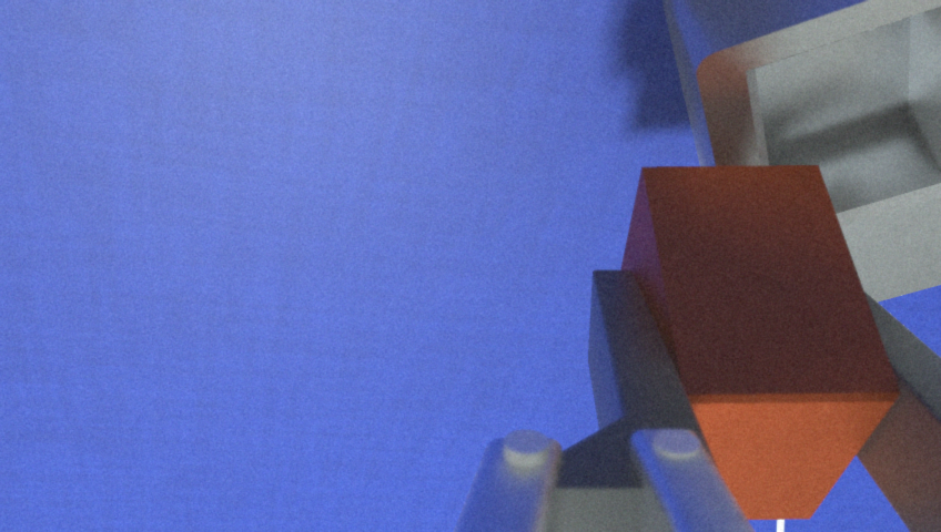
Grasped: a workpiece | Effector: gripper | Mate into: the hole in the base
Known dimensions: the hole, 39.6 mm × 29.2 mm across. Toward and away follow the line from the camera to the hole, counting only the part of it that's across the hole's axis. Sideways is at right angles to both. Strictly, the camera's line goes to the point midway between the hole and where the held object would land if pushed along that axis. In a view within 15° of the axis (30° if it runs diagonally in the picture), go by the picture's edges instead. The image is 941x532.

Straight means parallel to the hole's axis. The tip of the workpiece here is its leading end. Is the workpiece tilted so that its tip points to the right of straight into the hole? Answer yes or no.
yes

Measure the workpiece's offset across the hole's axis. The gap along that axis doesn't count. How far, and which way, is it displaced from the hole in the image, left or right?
29 mm left

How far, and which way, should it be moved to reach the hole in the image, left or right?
29 mm right

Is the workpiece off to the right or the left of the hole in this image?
The left

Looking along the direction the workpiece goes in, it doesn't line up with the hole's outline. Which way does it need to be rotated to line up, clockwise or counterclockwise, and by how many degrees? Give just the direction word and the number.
counterclockwise 20

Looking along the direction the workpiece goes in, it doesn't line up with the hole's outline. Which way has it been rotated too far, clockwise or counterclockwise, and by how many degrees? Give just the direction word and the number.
clockwise 20
